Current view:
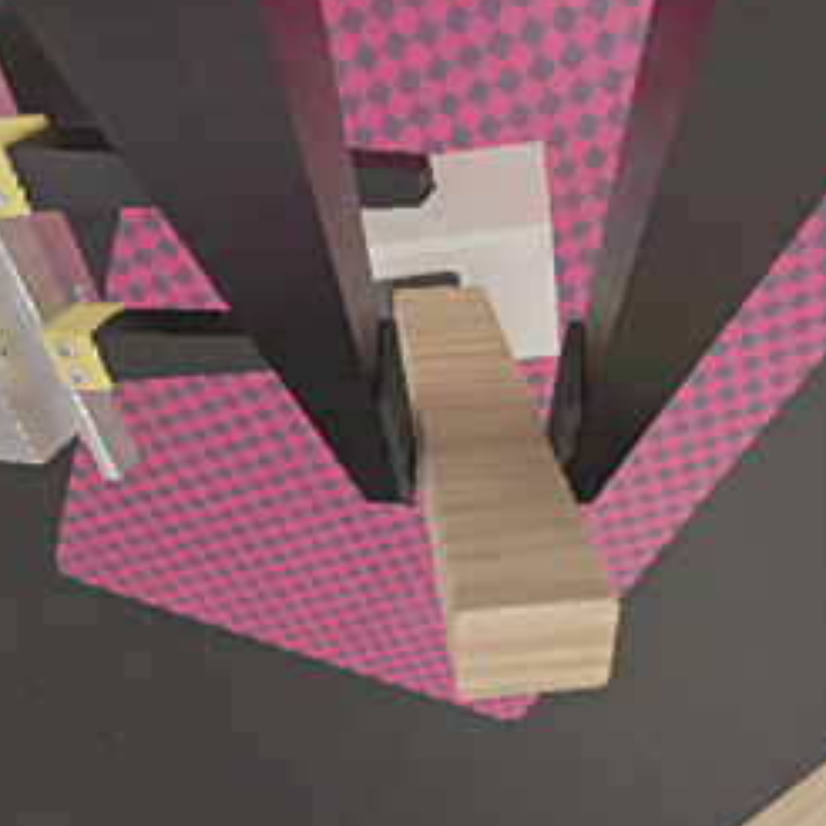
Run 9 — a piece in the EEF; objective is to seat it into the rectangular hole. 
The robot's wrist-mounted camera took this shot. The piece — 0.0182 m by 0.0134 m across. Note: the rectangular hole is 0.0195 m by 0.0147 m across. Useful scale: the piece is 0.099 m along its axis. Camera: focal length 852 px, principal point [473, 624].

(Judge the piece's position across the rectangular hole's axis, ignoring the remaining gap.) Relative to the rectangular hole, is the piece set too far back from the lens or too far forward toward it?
Too far forward toward the lens, 3.1 mm.
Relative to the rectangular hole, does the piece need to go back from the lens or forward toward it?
Back from the lens, 3.1 mm.
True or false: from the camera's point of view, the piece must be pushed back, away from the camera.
True
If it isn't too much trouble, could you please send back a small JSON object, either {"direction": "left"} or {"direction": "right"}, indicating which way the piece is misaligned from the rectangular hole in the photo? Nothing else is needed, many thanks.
{"direction": "right"}
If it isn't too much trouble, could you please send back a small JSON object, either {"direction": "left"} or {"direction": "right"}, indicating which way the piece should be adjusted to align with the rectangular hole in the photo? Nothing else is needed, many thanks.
{"direction": "left"}
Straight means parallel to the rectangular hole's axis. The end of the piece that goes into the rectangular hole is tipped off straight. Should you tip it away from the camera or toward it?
toward
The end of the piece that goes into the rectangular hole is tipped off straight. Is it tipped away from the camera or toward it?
away
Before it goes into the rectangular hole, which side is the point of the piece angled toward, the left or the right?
It's angled toward the left.
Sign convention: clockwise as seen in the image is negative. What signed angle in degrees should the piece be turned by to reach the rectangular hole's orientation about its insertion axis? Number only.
8
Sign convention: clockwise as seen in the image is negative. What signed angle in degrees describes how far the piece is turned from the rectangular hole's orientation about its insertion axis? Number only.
-8
